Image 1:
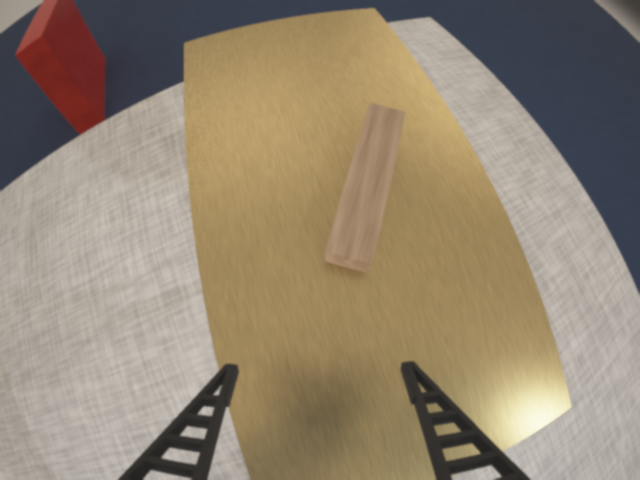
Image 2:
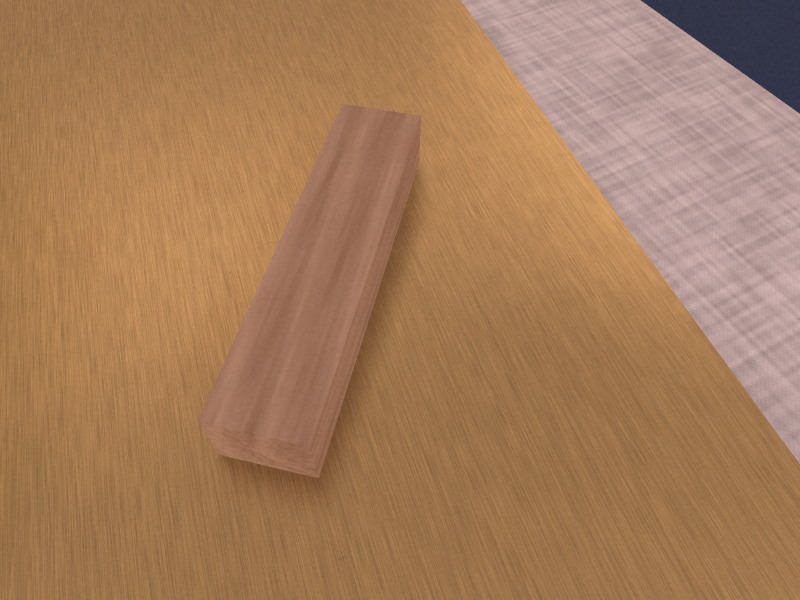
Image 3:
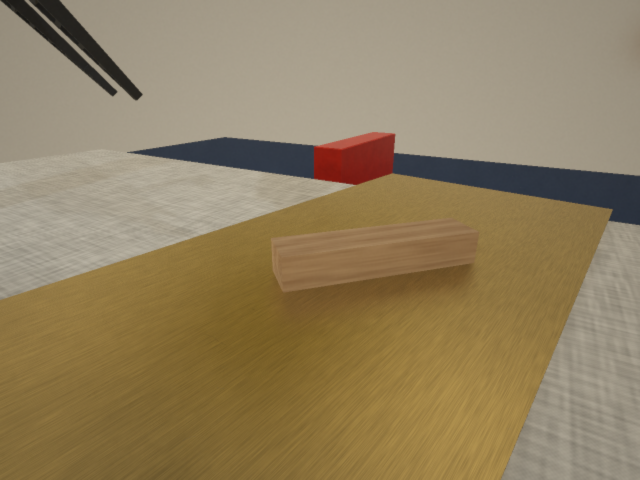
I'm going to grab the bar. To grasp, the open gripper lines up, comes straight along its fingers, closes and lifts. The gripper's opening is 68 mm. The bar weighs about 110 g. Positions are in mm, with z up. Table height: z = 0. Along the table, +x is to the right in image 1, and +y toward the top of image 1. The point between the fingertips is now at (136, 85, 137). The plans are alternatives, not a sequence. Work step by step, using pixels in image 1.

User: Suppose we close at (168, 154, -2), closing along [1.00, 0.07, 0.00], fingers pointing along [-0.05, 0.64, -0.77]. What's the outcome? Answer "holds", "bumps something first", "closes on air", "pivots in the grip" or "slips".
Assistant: Open fingertips: (317, 285) and (393, 279)
Their height above the table: -2 mm
Way in: a finger hits the table at (315, 290).
Answer: bumps something first

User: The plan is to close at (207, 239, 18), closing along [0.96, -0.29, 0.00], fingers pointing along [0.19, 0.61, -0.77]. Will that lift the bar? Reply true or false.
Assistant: Open fingertips: (361, 176) and (430, 197)
Their height above the table: 18 mm
Way in: a finger hits the bar at (358, 180).
Answer: false
